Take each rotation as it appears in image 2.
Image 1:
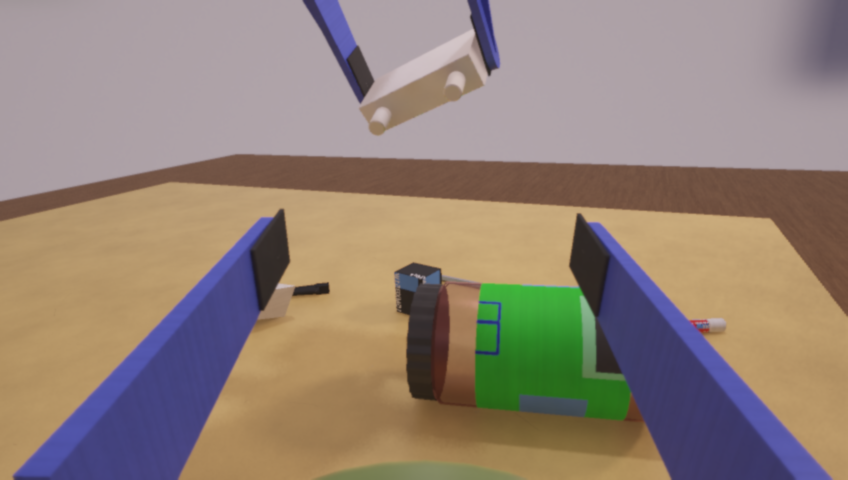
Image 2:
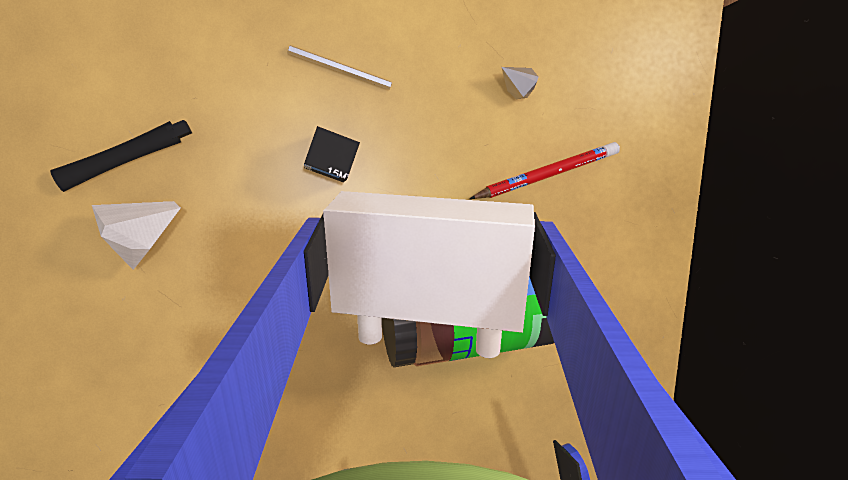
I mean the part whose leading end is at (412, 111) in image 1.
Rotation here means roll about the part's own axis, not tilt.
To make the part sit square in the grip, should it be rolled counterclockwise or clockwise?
Counterclockwise

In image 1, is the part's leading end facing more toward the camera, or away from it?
Toward
